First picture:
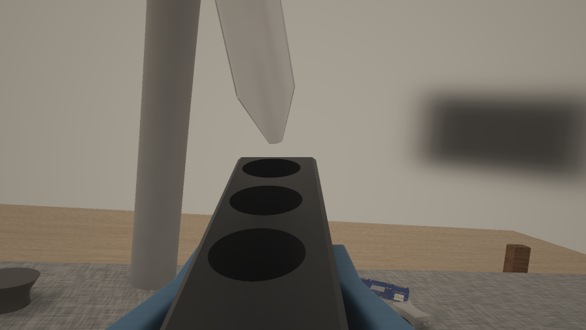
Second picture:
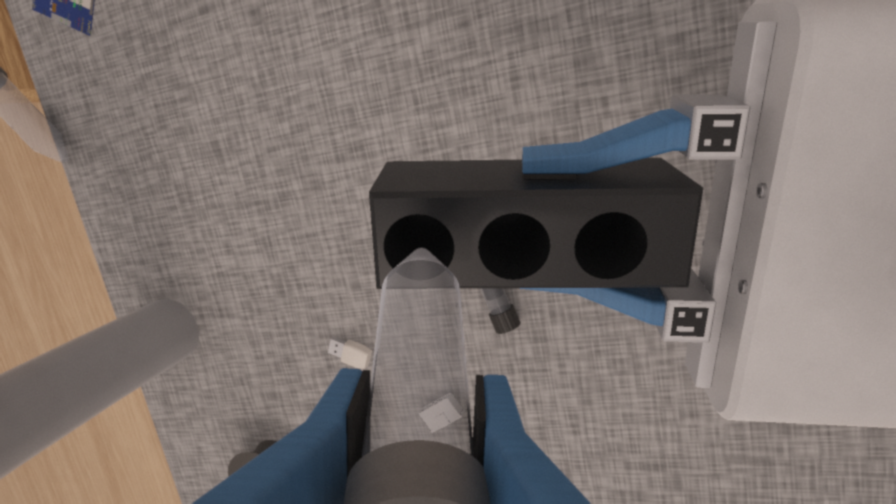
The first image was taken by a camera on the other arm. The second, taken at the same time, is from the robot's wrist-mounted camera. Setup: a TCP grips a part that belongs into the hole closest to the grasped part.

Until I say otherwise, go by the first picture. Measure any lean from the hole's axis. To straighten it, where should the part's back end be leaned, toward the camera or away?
It should be leaned away from the camera.
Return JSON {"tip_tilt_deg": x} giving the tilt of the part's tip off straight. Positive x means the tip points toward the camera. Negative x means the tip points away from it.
{"tip_tilt_deg": -3.1}
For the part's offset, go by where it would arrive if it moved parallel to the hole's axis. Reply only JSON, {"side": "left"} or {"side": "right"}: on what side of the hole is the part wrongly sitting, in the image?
{"side": "right"}
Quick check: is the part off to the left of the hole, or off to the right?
It's off to the right.
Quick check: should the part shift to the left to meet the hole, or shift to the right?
It should shift to the left.
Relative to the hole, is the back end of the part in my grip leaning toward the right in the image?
No
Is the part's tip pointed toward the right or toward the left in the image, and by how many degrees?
Toward the right, 9.7°
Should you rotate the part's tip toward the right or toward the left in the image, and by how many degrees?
Toward the left, 9.7°
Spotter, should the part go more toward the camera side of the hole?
No
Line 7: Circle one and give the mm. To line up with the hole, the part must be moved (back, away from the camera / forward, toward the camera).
Back, away from the camera, 2 mm
